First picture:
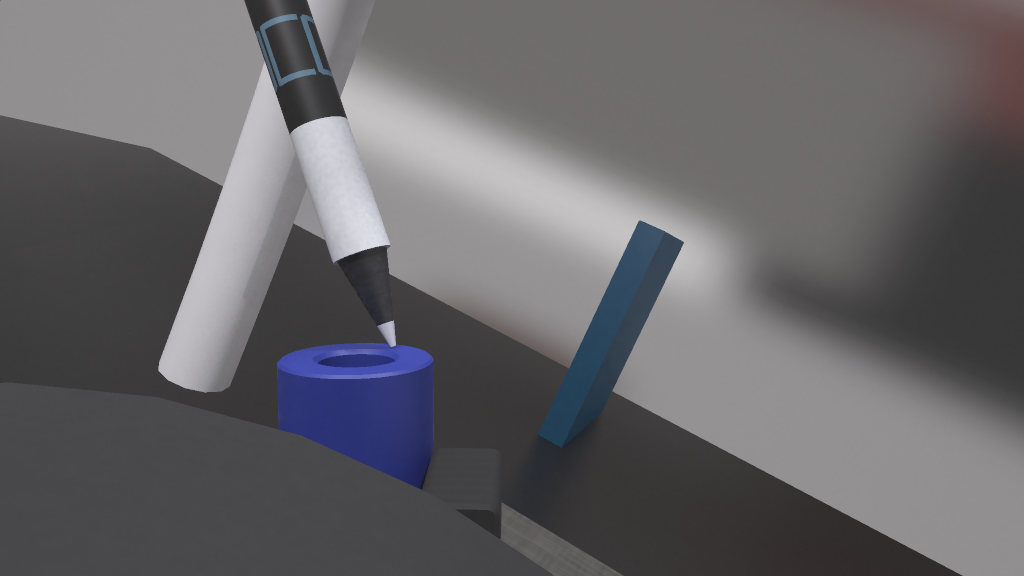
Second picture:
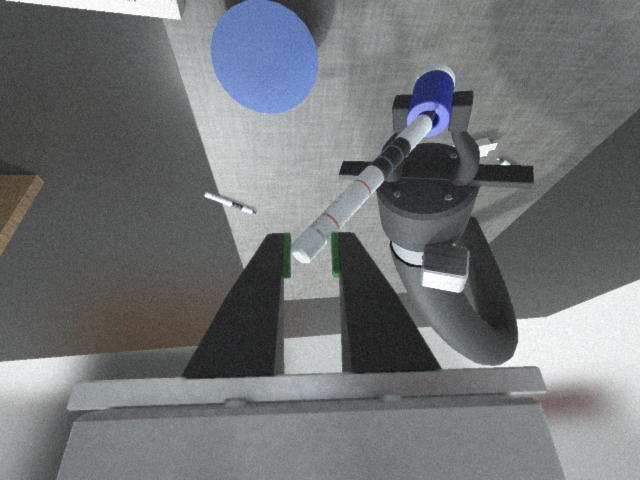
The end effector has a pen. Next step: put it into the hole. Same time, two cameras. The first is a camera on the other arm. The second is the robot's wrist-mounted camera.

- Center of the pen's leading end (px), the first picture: (393, 346)
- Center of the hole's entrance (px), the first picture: (356, 357)
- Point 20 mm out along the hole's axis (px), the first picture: (355, 212)
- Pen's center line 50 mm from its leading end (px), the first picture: (284, 27)
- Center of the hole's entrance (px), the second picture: (427, 120)
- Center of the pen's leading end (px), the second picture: (436, 109)
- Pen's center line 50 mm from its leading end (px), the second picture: (382, 166)
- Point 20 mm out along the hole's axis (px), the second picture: (422, 147)
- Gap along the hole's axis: 0.3 mm
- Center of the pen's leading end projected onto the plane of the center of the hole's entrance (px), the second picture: (436, 108)
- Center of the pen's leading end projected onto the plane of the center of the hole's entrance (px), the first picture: (393, 348)

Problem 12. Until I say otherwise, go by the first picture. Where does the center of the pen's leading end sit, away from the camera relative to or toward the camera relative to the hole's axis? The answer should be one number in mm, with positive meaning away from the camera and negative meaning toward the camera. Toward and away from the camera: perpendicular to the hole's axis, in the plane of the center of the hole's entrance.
5.6

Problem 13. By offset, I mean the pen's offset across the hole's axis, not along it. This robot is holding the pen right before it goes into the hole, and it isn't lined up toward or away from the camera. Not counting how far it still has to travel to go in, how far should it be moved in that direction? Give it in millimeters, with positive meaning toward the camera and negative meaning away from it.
+5.6 mm

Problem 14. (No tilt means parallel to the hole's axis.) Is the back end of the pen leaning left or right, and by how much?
Left, 18°

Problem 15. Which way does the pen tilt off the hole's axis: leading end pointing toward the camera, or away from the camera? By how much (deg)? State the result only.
Toward, 12°

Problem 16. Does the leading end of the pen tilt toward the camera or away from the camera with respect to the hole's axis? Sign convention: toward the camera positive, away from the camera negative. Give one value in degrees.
12

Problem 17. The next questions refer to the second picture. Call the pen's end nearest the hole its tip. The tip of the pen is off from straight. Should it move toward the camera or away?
toward

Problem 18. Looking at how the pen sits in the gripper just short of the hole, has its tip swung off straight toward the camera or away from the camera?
Its tip has swung 7° away from the camera.
